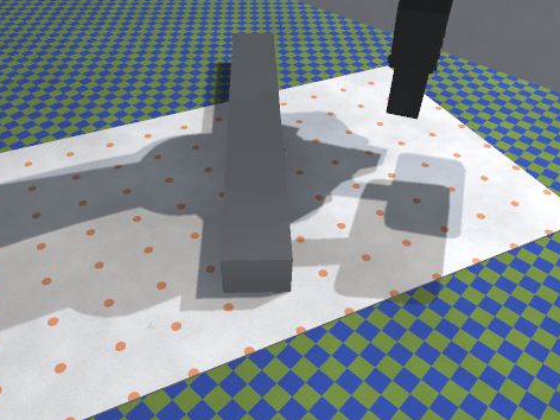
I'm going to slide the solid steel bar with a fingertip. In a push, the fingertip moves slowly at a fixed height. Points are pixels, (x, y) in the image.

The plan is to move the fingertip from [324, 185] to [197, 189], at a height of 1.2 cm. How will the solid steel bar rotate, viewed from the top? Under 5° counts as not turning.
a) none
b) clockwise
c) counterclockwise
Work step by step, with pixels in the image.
In the image, it goes mostly left.
The center of mass is at [254, 130].
The push's line passes below the center of mass.
Pushing left, below the center of mass, turns it clockwise.
Answer: b
